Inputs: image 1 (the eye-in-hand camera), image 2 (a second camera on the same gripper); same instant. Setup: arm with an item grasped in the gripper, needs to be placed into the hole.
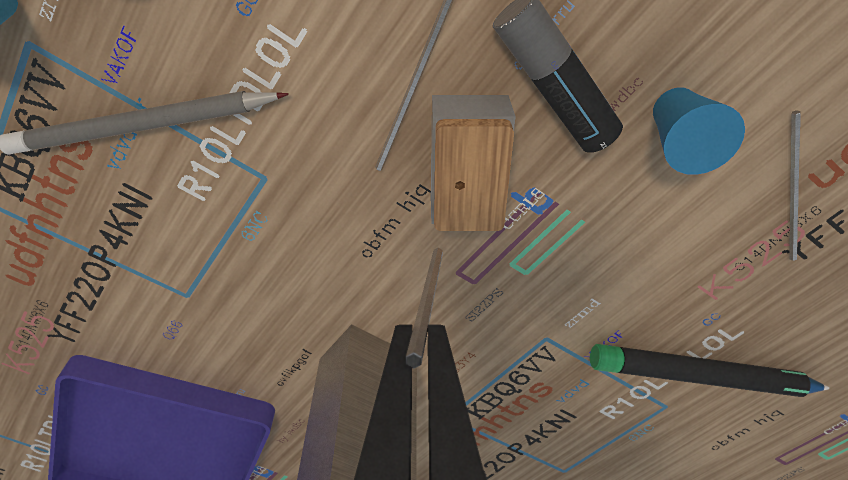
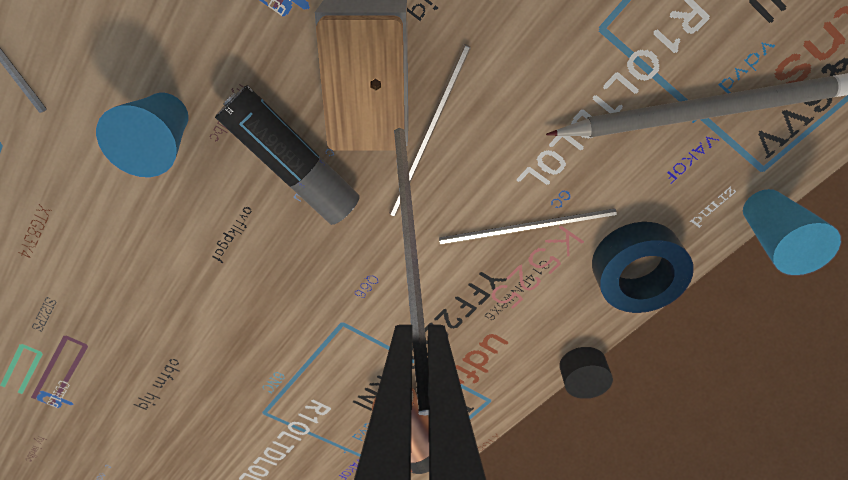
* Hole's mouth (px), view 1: [459, 185]
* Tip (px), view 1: [438, 252]
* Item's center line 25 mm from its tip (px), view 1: [433, 274]
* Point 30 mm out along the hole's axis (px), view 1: [464, 229]
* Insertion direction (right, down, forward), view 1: [0.00, -0.59, 0.81]
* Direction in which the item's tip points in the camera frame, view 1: [0.09, -0.23, 0.97]
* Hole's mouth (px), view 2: [375, 84]
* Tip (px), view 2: [399, 131]
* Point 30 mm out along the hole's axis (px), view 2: [369, 116]
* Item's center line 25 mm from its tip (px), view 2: [405, 198]
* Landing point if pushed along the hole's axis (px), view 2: [403, 84]
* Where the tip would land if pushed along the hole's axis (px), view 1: [435, 186]
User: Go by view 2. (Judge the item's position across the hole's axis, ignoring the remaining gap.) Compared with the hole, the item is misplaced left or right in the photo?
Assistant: Right
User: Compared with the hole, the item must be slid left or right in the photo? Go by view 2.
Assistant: Left
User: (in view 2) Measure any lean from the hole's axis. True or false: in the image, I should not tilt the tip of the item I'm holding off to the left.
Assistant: True
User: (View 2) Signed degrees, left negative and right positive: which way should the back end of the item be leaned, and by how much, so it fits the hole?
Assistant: -8.7°
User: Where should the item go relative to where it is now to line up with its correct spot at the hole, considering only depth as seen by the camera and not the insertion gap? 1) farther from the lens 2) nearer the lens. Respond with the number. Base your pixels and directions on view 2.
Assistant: 1
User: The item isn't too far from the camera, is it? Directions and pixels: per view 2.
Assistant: No, it isn't.
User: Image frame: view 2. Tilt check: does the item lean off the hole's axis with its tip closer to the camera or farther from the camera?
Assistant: Closer
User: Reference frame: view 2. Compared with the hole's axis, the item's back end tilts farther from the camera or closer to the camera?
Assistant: Farther
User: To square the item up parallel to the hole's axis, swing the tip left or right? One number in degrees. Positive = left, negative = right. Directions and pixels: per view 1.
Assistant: +3.0
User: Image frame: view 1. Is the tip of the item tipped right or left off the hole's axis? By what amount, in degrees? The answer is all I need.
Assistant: 3.0 degrees right
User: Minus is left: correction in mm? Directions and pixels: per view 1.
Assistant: 9.7 mm
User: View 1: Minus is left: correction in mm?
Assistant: 9.7 mm
